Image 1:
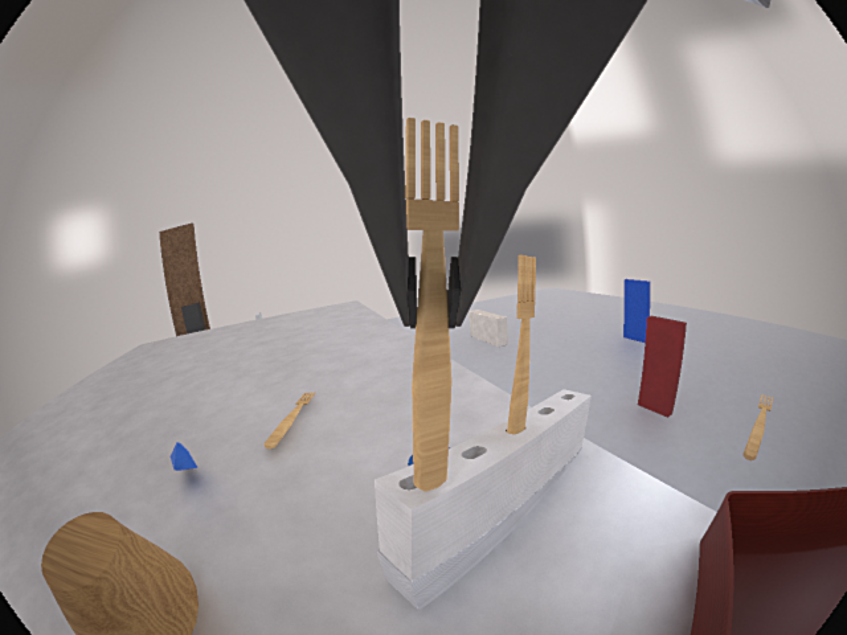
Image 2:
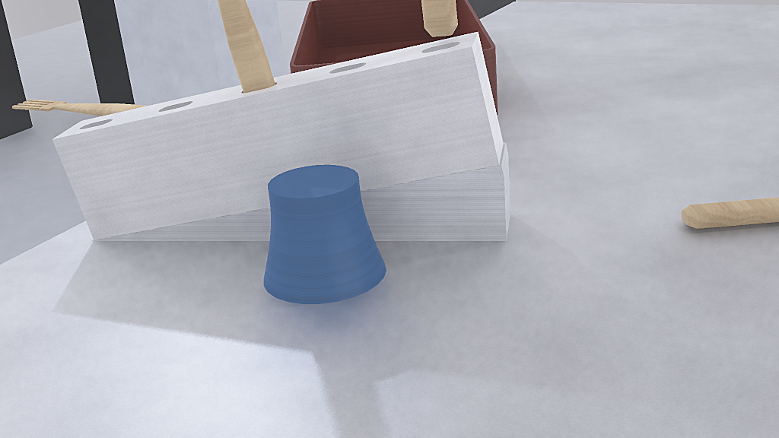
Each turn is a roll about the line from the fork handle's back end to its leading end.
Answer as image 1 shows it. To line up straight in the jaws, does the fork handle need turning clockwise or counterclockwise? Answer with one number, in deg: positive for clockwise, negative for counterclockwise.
+24.6
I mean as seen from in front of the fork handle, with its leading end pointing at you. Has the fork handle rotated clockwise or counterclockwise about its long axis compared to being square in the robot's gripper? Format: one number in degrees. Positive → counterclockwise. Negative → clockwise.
-24.6
